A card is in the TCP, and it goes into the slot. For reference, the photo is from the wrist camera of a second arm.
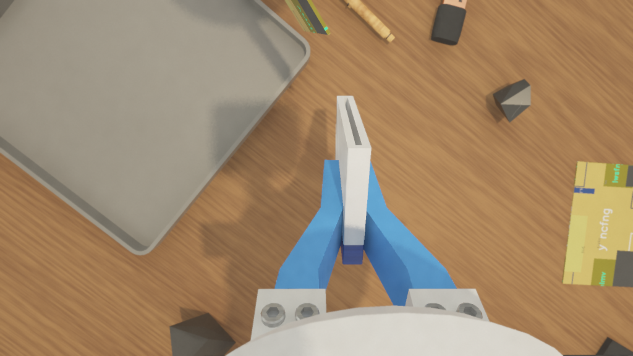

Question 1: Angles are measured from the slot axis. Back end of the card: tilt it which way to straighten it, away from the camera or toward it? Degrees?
Away from the camera, 3°
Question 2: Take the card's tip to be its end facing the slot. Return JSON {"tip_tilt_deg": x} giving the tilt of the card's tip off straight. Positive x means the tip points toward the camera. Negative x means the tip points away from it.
{"tip_tilt_deg": -3}
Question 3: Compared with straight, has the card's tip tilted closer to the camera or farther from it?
Farther from the camera.
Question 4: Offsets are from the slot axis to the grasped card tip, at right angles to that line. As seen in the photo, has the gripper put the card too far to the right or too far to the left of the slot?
It has put it too far to the left.
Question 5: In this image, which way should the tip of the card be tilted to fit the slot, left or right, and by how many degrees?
Left, 33 degrees
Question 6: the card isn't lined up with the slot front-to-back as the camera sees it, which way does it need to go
back, away from the camera
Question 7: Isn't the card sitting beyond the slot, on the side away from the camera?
No
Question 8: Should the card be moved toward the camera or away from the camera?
away from the camera
